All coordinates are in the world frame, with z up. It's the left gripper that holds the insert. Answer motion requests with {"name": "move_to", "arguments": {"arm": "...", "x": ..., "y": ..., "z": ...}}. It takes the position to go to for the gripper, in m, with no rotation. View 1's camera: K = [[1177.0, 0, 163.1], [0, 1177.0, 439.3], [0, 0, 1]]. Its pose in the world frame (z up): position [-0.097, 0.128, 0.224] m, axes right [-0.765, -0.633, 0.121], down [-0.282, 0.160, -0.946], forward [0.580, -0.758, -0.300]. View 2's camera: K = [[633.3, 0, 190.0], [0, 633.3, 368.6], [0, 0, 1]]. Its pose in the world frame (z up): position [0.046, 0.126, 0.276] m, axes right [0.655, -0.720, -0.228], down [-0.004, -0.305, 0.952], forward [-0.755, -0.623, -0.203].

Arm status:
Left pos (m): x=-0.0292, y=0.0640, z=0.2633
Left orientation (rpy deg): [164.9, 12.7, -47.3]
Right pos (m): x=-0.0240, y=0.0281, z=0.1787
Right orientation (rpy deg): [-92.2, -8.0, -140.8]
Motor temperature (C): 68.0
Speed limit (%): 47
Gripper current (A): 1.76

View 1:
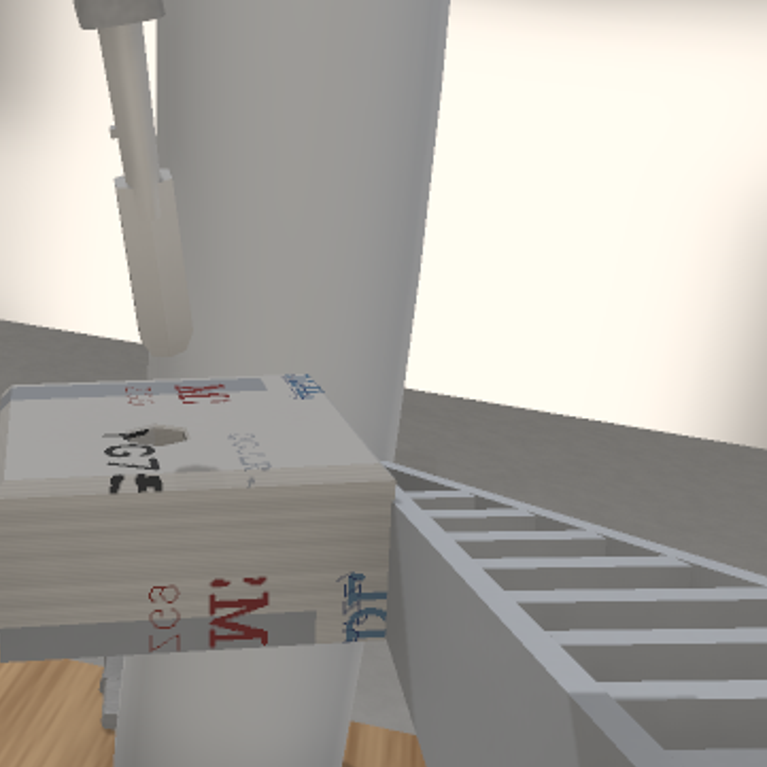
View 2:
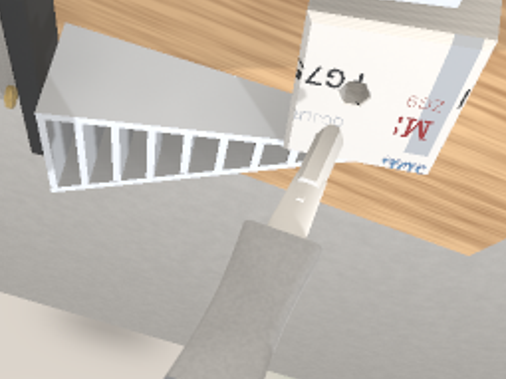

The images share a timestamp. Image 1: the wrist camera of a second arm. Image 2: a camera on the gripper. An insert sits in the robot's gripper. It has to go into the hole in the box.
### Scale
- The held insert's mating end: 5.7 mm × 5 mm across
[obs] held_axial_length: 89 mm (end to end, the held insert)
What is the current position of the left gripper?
x=-0.0292, y=0.0640, z=0.2633
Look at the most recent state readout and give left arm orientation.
[164.9, 12.7, -47.3]
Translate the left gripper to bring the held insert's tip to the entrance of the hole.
{"name": "move_to", "arguments": {"arm": "left", "x": -0.0276, "y": 0.0620, "z": 0.2539}}
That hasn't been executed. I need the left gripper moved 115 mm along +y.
{"name": "move_to", "arguments": {"arm": "left", "x": -0.0292, "y": 0.1790, "z": 0.2633}}
